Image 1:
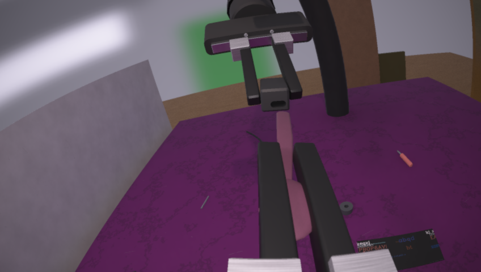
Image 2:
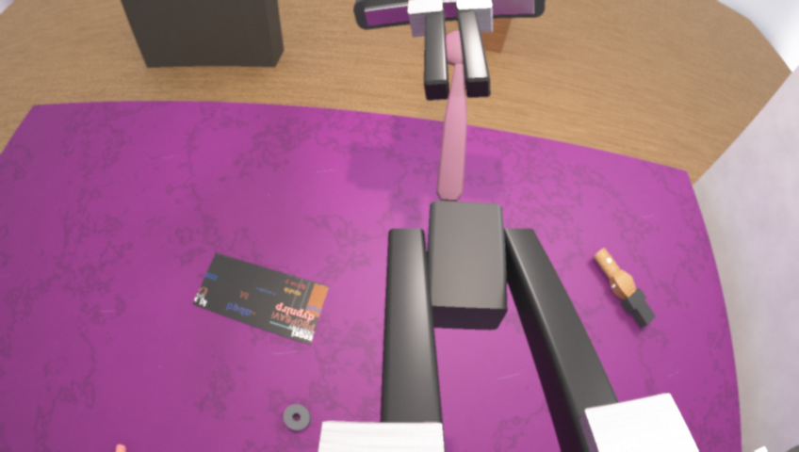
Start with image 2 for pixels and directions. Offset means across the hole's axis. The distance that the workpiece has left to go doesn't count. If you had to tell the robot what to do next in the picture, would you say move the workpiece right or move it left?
I'd say move it right.
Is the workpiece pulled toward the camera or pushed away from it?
pushed
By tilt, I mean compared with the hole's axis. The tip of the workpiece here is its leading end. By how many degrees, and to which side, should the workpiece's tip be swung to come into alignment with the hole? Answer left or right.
3 degrees, right
